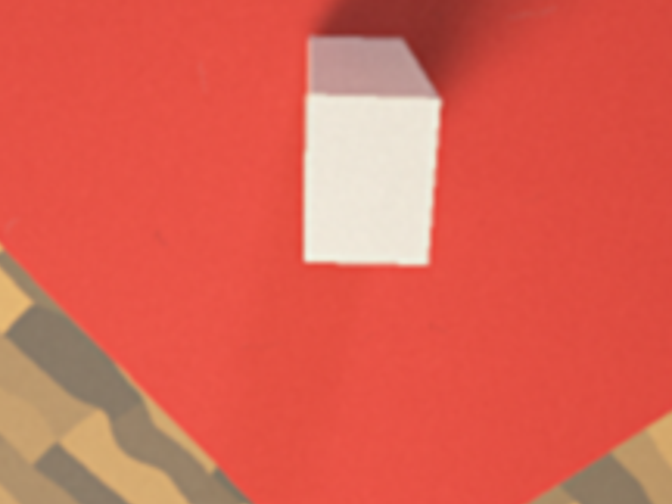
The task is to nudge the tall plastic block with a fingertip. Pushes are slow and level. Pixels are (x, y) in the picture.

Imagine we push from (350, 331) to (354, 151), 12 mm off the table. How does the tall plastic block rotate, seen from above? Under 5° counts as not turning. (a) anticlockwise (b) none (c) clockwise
b
